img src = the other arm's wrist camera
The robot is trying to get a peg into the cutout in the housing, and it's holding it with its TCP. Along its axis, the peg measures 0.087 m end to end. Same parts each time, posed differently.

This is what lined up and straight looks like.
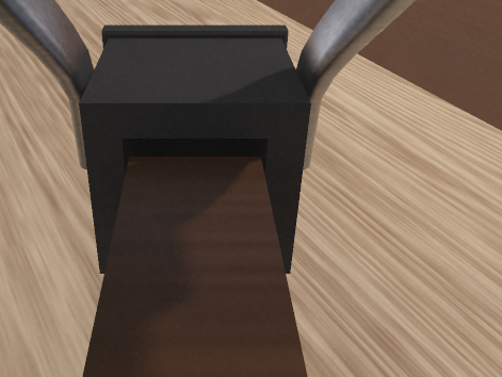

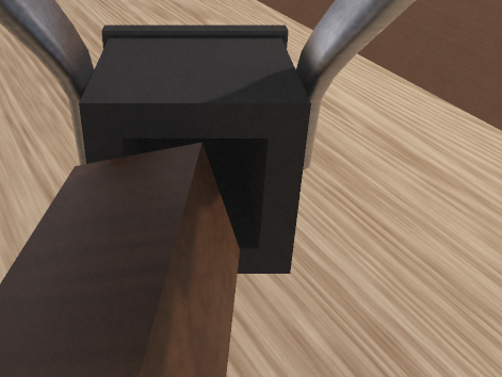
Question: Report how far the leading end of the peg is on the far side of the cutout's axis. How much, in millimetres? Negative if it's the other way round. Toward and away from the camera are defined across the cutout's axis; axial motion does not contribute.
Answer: -3.1
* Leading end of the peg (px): (159, 208)
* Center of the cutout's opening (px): (195, 197)

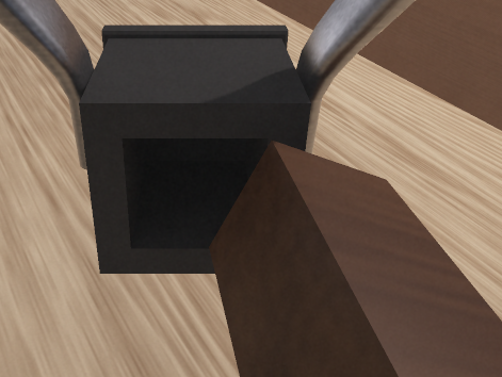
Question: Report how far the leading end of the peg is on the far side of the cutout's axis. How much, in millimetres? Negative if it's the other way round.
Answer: -0.9
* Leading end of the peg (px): (296, 213)
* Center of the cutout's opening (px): (195, 197)

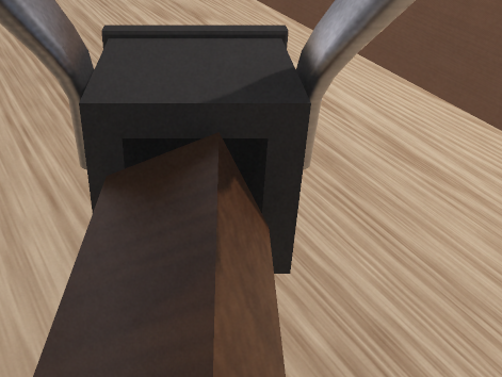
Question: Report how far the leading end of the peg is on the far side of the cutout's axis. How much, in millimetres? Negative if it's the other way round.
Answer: 0.0
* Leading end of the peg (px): (189, 201)
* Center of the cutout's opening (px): (195, 197)
